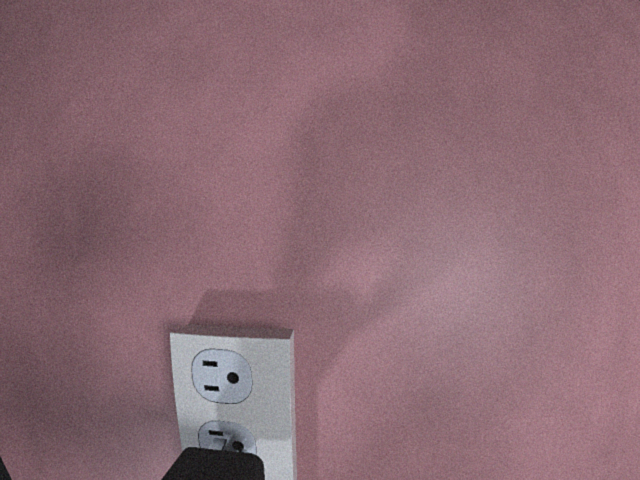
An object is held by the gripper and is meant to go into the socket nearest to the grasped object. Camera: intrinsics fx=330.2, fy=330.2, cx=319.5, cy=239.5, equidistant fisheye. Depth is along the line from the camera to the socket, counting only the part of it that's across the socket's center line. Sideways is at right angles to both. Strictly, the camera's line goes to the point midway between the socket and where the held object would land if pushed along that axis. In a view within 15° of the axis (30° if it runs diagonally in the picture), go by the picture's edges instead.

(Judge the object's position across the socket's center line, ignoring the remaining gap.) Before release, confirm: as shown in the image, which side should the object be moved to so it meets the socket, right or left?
Left
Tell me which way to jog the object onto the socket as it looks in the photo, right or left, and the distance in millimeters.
Left, 3.7 millimeters
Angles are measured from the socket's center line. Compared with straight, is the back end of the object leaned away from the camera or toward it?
Toward the camera
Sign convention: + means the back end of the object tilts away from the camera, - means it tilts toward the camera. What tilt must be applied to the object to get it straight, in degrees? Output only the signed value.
+3
